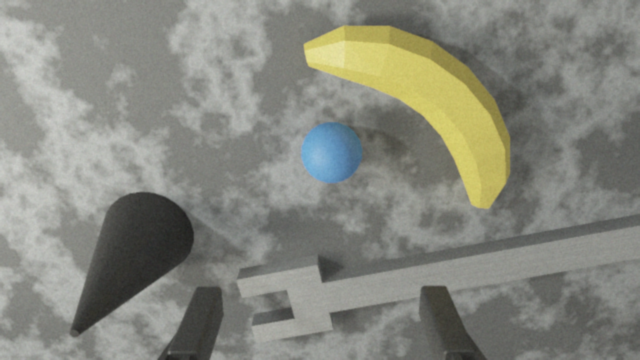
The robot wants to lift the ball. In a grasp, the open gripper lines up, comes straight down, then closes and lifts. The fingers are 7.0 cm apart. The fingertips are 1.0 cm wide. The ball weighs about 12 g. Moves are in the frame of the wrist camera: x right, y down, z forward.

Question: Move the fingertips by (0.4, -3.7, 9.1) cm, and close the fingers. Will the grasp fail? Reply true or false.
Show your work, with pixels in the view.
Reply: Open fingertips: (263, 190) and (390, 190)
Their height above the table: 2.3 cm
Way in: clear.
The fingers overlap it by 0.1 cm from their tips.
They only catch its edge, so the first finger pushes it aside.
Answer: true

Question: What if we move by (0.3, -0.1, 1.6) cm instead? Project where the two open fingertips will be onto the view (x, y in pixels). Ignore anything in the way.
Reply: (239, 289) and (418, 288)

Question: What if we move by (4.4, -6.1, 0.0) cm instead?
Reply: (347, 130) and (543, 129)
